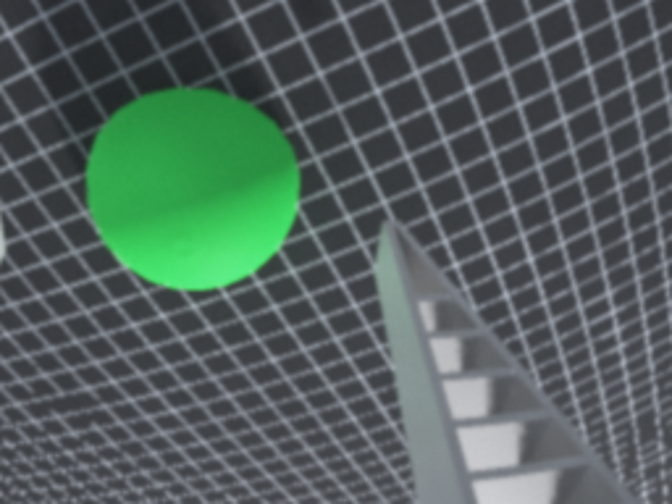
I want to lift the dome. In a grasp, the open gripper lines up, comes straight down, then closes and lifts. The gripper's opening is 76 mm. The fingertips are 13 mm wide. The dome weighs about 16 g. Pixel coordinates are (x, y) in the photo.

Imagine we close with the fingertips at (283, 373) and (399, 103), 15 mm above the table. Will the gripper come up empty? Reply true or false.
true
